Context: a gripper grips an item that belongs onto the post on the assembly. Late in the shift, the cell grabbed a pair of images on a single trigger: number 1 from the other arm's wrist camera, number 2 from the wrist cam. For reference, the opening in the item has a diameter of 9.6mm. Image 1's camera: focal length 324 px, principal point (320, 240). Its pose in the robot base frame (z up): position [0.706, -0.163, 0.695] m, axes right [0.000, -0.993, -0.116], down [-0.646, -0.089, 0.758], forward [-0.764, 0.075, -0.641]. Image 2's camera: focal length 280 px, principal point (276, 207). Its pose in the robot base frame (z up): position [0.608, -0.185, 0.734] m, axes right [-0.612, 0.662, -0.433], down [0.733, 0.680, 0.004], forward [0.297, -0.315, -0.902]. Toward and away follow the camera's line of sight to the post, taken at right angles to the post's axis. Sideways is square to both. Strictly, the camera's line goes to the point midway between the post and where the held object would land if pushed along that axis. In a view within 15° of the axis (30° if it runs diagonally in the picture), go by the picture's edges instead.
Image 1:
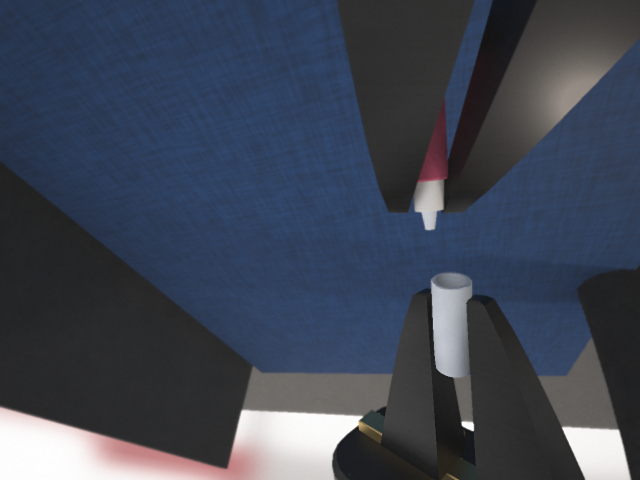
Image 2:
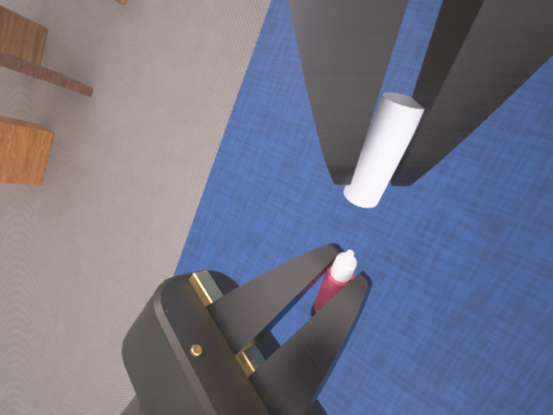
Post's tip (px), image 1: (430, 229)
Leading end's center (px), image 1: (451, 280)
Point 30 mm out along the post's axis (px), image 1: (435, 323)
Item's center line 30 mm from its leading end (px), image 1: (452, 355)
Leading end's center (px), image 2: (360, 196)
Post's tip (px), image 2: (350, 252)
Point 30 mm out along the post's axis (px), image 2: (377, 195)
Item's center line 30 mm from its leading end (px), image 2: (398, 114)
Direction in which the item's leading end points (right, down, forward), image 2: [-0.17, 0.76, 0.62]
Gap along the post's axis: 19 mm
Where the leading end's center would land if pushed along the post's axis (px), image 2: (346, 230)
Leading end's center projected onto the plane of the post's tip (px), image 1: (448, 222)
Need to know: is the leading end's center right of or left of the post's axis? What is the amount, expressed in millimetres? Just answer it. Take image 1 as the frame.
Right, 5 mm
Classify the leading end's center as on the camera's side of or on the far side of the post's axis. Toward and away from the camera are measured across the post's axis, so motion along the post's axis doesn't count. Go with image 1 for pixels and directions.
Far side
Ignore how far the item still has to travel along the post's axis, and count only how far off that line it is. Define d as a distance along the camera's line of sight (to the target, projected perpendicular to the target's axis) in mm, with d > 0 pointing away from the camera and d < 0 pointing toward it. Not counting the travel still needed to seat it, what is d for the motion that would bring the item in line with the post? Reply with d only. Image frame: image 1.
-9
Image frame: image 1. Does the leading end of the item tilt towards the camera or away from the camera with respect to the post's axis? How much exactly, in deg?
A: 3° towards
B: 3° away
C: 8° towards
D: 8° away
C
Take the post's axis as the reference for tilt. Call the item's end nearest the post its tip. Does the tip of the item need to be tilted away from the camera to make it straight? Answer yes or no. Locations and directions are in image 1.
yes
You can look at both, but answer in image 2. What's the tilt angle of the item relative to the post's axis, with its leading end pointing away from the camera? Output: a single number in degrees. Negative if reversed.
-8
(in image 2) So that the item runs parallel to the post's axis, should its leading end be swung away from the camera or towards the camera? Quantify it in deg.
Away, 8°
